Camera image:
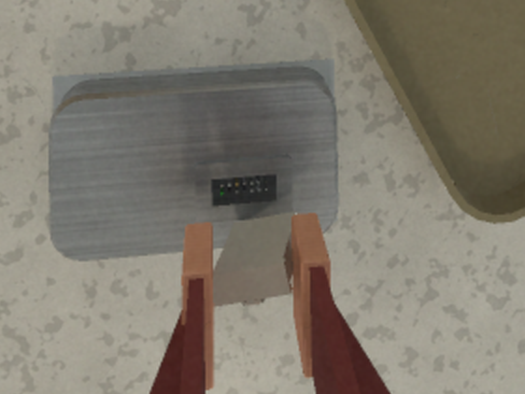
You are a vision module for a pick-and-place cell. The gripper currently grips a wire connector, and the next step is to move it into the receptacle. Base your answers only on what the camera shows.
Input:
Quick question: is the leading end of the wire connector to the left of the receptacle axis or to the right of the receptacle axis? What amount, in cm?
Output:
right, 0.5 cm

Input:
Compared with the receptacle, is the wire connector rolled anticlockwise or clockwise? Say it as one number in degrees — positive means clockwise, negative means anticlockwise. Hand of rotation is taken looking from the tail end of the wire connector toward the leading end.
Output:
-12

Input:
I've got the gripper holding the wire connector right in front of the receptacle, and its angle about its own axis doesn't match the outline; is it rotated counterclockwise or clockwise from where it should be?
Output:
It's rotated 12° counterclockwise from where it should be.

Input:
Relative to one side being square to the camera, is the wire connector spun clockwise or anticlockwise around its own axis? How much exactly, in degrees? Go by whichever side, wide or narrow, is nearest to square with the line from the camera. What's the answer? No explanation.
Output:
anticlockwise, 32°

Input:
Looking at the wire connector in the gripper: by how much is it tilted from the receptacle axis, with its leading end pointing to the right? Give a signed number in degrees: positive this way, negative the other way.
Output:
14

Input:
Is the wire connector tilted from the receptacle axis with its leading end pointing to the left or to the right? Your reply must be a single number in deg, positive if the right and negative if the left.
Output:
14

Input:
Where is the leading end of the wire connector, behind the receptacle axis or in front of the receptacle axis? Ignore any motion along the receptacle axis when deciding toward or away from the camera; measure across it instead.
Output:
behind

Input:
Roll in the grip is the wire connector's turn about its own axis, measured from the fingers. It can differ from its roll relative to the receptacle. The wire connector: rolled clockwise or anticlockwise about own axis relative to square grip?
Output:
anticlockwise

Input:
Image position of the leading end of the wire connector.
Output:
(268, 228)

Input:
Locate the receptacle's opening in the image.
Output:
(244, 190)

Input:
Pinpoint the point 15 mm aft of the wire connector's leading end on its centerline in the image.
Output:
(257, 260)

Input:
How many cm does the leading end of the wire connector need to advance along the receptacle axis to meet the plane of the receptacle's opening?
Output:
0.5 cm

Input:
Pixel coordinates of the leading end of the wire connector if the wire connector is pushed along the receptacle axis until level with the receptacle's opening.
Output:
(266, 219)

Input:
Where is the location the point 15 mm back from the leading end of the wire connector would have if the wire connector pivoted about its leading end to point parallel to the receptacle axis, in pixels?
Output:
(272, 260)

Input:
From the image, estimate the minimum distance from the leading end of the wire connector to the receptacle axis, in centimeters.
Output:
1.0 cm
